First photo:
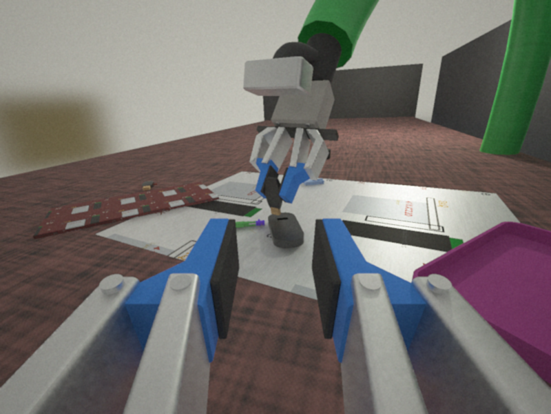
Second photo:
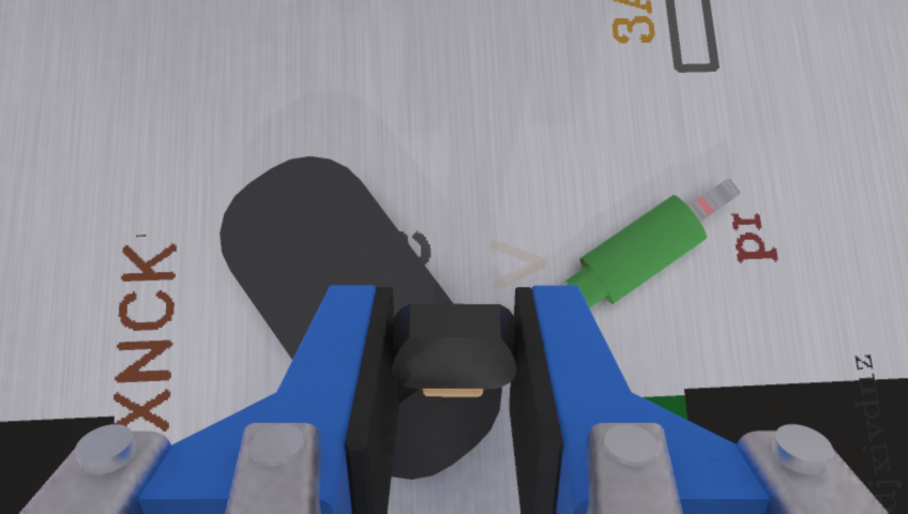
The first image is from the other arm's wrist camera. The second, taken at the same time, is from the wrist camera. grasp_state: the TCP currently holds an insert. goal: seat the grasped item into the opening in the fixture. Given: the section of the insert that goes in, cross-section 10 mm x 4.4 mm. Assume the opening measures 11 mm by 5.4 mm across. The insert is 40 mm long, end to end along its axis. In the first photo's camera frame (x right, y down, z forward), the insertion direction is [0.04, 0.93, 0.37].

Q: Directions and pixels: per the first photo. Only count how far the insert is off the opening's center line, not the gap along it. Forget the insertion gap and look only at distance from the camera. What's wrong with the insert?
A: Too far from the camera.
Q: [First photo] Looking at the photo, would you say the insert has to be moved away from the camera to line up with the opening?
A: No
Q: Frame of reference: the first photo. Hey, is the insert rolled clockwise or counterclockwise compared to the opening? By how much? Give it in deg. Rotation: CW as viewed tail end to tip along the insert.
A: clockwise, 37°
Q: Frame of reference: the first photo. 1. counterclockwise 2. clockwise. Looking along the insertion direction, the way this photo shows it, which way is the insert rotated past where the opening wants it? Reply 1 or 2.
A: 2
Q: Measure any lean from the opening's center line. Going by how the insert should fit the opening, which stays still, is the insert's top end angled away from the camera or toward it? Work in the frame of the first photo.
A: The top end is angled 9 degrees toward the camera.
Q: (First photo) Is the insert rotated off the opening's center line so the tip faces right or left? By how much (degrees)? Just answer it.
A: right, 3°
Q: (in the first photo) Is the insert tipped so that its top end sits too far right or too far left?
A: left
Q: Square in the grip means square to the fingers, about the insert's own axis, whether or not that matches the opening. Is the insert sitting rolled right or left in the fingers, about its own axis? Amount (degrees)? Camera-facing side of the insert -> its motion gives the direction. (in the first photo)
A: 0°
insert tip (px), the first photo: (276, 213)
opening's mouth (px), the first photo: (282, 218)
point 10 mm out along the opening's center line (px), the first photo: (282, 209)
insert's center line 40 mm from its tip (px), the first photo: (272, 178)
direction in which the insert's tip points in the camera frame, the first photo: [0.09, 0.86, 0.50]
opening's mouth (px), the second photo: (406, 378)
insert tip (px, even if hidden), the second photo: (452, 383)
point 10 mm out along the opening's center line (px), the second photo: (403, 376)
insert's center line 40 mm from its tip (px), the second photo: (455, 320)
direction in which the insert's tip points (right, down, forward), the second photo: [-0.01, 0.36, 0.93]
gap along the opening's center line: 4 mm
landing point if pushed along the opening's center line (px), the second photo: (452, 384)
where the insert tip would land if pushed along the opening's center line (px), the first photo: (276, 217)
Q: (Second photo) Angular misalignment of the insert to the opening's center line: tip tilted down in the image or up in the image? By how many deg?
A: down, 9°
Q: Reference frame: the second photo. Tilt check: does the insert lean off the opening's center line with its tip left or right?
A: right
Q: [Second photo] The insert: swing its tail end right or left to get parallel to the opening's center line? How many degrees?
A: right, 2°
